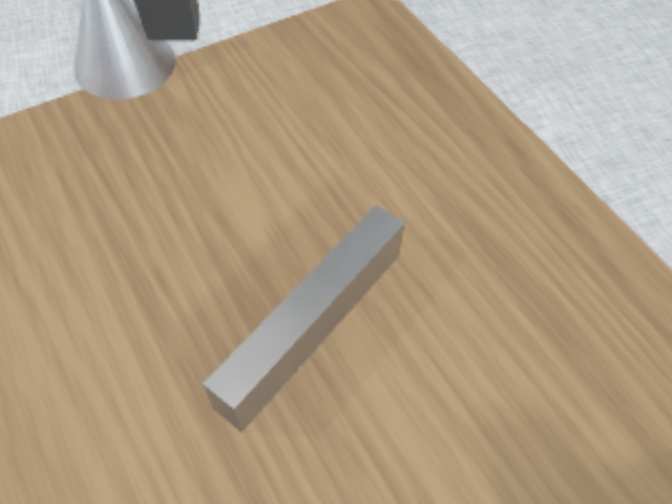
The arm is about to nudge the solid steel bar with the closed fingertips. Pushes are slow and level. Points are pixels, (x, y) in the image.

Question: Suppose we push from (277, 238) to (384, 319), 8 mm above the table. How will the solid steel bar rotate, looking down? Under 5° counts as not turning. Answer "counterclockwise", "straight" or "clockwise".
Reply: clockwise
